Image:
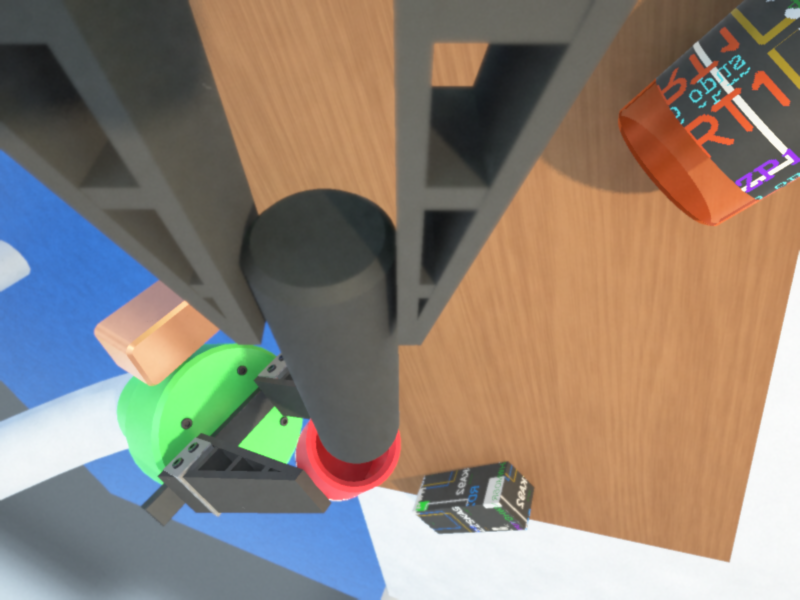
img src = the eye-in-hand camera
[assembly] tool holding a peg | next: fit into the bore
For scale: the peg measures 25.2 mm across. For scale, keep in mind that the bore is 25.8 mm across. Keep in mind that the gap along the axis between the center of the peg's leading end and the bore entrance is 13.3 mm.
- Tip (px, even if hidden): (359, 423)
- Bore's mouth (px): (355, 440)
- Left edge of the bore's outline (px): (316, 437)
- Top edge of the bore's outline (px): (356, 402)
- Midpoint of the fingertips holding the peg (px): (333, 305)
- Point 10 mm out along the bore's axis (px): (363, 433)
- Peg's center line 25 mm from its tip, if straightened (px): (383, 400)
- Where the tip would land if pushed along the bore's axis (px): (348, 433)
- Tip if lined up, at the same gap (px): (366, 430)
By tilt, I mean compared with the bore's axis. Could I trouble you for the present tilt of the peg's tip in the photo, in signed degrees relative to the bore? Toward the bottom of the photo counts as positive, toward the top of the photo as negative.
+5°
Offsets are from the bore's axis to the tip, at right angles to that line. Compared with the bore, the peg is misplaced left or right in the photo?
Left
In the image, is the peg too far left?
Yes
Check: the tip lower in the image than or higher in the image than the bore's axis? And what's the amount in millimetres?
2.0 mm higher
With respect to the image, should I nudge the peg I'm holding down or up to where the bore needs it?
down
